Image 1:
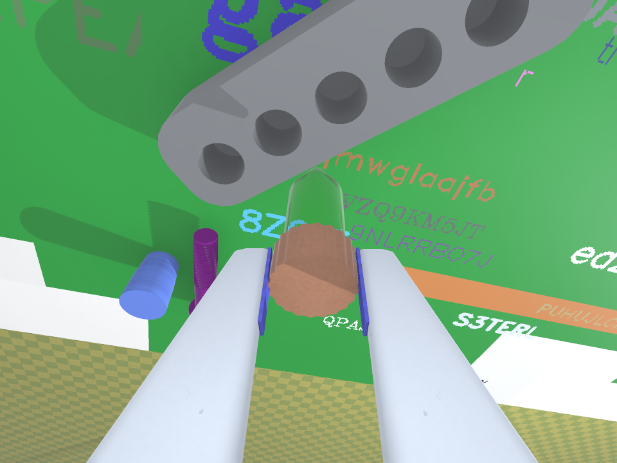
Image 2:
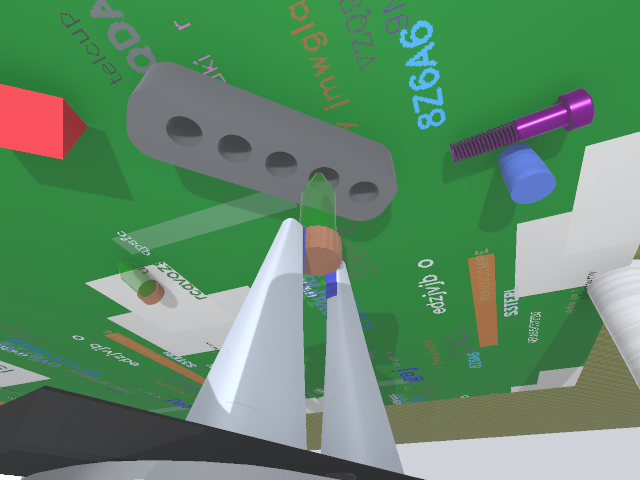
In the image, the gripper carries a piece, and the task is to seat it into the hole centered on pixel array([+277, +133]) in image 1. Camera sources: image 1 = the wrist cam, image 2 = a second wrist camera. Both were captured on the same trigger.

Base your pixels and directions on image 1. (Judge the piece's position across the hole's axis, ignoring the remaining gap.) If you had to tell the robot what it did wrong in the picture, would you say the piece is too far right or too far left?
I'd say it's too far right.

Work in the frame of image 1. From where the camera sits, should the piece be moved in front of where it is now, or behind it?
in front

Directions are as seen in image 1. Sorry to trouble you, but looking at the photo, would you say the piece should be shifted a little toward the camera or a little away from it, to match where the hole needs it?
toward

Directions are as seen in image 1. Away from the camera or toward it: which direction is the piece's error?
Away from the camera.
